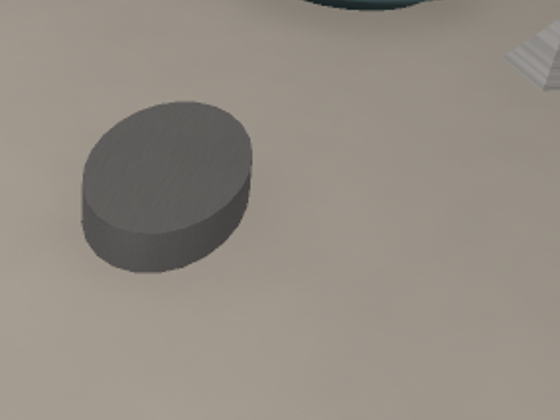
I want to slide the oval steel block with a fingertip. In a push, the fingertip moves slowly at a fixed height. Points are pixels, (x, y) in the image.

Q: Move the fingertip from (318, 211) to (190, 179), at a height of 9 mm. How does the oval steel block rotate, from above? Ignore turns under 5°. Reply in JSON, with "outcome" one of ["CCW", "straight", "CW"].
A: {"outcome": "straight"}
